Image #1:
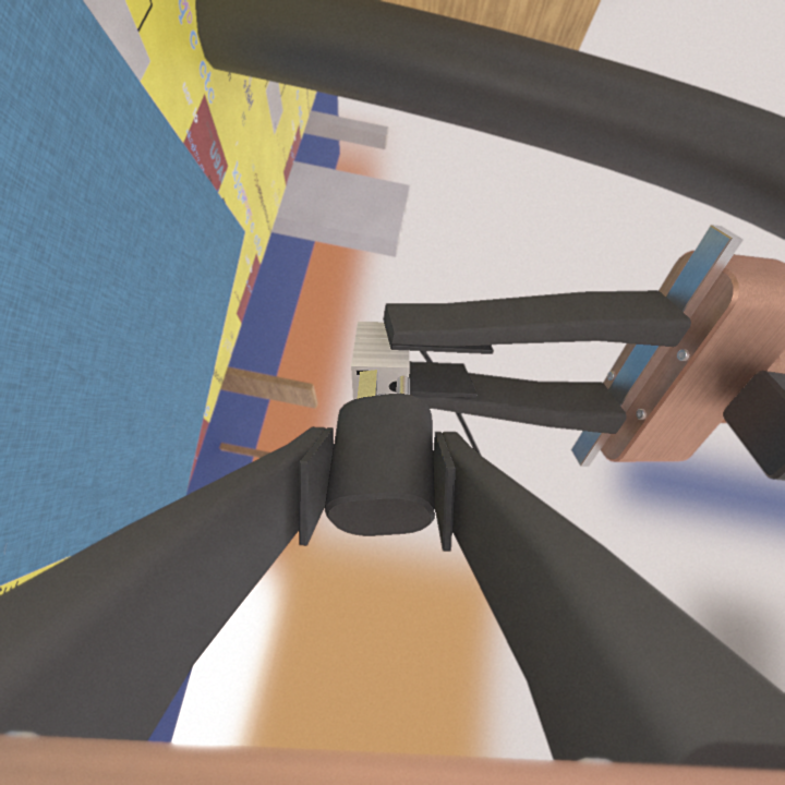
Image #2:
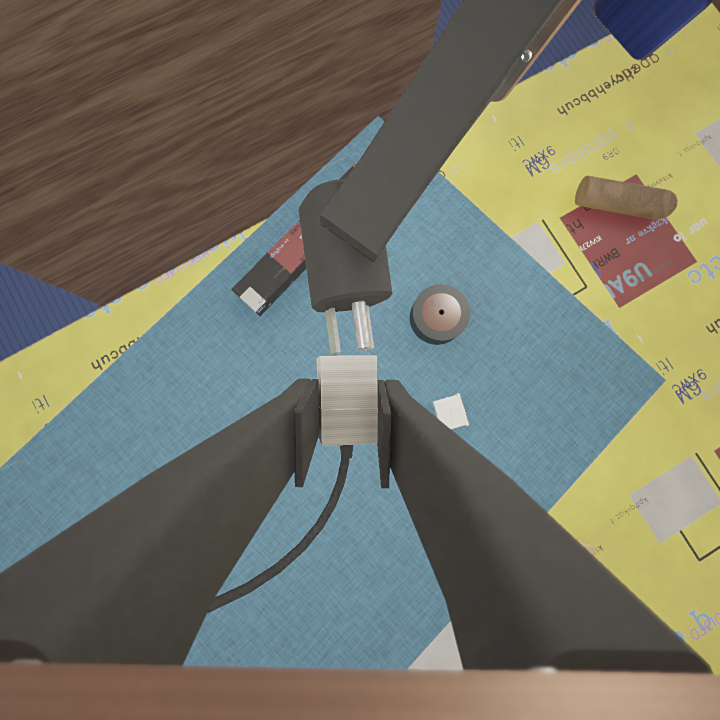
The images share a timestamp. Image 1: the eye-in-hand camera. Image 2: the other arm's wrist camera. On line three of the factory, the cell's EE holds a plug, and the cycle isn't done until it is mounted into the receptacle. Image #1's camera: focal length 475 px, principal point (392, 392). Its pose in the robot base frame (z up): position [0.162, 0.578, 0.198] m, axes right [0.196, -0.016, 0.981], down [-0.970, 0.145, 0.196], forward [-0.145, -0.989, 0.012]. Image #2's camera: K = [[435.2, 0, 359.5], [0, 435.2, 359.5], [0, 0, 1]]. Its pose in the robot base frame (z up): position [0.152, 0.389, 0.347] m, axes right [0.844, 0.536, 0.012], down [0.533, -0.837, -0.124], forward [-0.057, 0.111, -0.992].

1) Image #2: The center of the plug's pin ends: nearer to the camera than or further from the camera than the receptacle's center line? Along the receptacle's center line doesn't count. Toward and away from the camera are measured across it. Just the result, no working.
nearer
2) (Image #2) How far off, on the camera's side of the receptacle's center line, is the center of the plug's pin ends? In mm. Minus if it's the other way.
2
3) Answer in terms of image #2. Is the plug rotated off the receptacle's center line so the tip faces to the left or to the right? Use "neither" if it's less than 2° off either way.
right
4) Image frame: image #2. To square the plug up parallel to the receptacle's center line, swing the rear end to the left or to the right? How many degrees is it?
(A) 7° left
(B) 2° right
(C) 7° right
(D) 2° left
C
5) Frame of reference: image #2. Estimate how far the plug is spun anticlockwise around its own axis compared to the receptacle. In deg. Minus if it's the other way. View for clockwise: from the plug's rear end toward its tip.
14
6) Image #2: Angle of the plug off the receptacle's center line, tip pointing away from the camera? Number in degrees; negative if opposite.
1
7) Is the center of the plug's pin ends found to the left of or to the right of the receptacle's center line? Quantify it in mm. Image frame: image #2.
5 mm right
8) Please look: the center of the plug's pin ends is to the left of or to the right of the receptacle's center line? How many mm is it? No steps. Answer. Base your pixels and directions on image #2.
5 mm right
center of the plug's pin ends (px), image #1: (387, 381)
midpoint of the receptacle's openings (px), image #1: (380, 386)
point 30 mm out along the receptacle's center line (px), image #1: (375, 447)
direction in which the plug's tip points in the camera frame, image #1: [0.04, -0.75, 0.66]
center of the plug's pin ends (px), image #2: (358, 350)
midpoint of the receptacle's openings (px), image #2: (344, 356)
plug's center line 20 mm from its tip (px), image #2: (350, 293)
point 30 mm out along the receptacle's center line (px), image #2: (343, 271)
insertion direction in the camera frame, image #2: [0.02, 1.00, -0.03]
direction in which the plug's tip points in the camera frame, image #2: [0.14, 0.99, -0.02]
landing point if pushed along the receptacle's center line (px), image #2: (358, 356)
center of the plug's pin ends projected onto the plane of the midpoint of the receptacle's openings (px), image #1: (387, 377)
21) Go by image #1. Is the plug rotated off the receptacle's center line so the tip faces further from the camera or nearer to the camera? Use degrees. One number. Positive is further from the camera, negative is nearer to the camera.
-7
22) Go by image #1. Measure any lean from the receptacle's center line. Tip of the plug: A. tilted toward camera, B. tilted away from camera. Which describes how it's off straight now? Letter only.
A
